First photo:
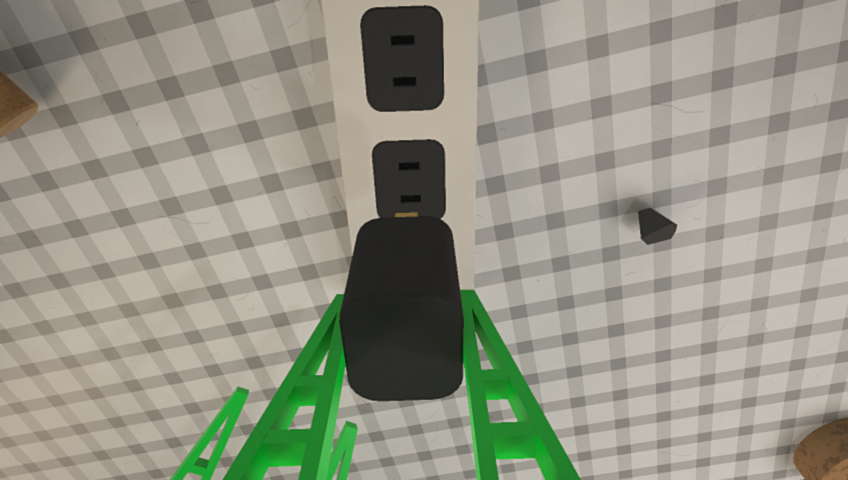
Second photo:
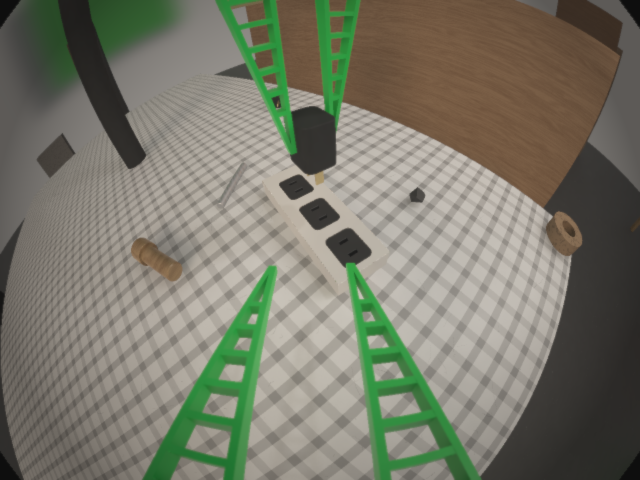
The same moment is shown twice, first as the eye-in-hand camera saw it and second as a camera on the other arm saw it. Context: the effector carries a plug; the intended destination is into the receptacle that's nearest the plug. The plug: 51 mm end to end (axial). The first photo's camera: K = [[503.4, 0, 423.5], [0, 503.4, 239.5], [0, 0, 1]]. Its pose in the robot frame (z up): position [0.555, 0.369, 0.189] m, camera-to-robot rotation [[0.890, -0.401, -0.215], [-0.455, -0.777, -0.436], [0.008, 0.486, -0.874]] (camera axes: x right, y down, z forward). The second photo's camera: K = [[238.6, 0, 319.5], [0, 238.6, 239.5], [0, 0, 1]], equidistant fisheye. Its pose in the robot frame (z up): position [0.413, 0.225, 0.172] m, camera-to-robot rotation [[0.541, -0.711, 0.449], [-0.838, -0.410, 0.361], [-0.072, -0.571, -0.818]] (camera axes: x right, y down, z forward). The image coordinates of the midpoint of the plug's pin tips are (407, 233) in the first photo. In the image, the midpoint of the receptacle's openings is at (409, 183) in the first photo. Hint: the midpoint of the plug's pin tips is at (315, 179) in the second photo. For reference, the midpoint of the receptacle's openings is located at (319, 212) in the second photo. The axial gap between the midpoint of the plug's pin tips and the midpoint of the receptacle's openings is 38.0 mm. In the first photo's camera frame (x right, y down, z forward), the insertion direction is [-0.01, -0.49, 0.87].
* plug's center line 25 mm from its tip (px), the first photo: (405, 281)
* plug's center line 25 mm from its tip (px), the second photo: (312, 151)
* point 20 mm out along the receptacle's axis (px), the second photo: (317, 196)
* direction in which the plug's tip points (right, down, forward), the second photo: [0.07, 0.57, 0.82]
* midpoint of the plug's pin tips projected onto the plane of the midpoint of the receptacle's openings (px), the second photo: (319, 213)
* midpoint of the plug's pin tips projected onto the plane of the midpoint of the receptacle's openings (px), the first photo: (409, 183)
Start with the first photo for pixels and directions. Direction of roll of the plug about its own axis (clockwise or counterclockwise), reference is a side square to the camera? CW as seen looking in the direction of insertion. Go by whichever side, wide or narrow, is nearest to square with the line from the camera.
counterclockwise
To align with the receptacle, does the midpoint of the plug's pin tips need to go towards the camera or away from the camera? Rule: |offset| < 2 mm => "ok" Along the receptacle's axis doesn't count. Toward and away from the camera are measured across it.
ok
